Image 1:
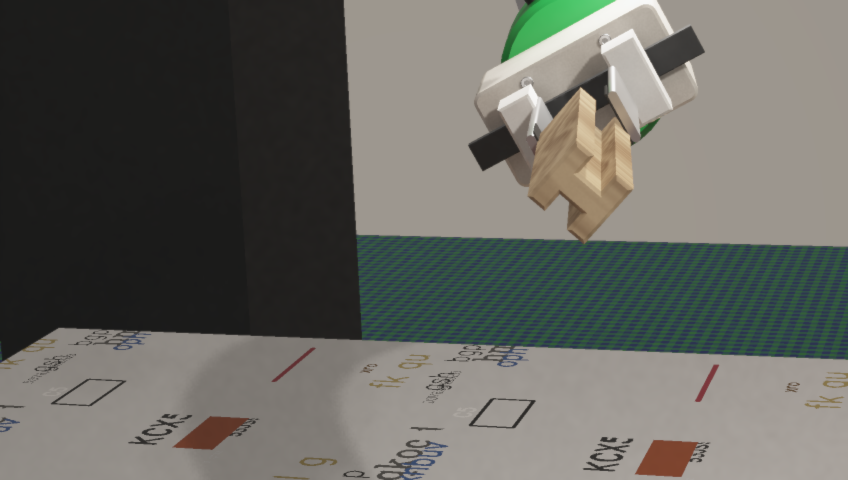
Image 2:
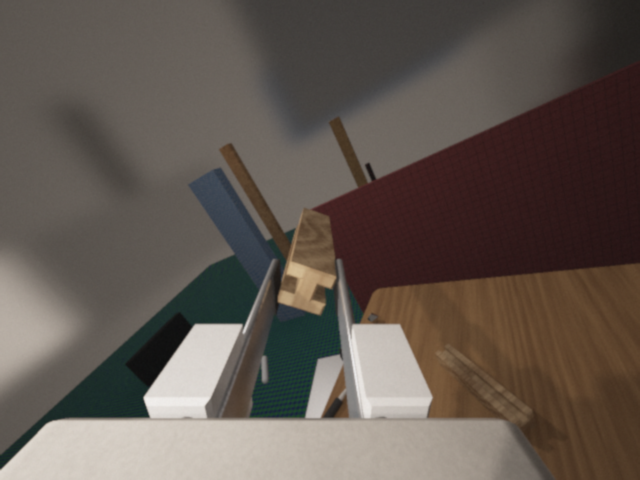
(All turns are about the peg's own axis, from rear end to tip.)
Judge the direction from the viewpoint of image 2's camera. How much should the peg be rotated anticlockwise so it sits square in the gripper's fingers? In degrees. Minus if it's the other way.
20.6
